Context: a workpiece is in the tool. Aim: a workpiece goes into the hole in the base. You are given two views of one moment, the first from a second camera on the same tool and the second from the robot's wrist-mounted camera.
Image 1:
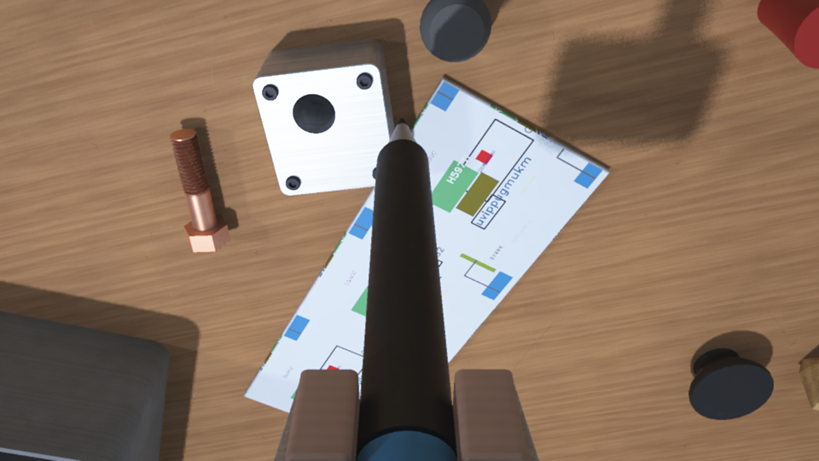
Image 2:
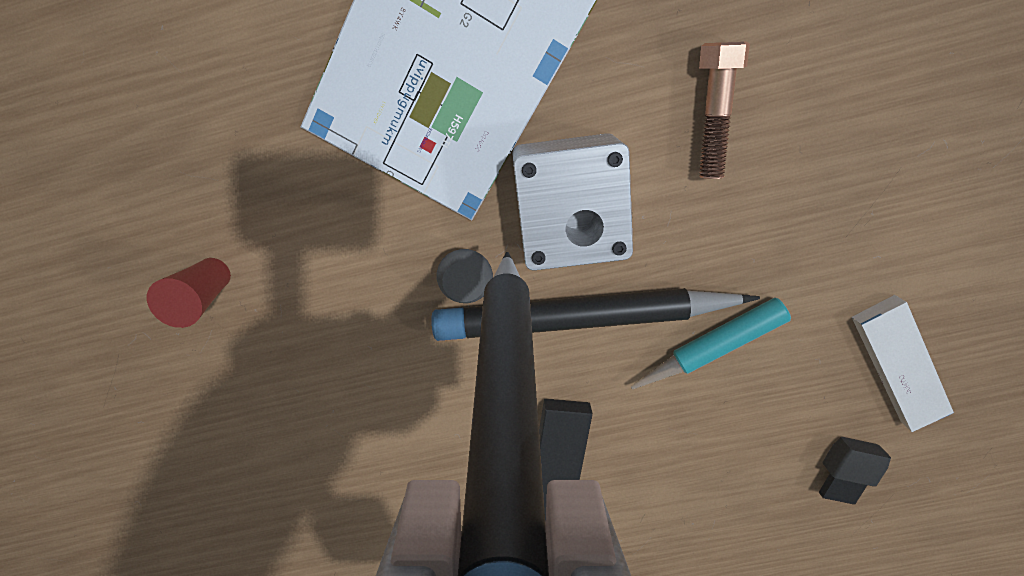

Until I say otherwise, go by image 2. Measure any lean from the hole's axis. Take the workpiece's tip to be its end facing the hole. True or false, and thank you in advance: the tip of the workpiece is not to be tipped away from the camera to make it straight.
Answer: False
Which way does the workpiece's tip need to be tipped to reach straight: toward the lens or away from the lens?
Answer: Away from the lens, by 3.0°.
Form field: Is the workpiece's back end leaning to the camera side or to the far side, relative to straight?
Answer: The back end leans 3.0° to the far side.
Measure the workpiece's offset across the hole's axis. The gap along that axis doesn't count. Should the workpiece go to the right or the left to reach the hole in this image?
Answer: The right
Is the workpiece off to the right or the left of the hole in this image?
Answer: The left
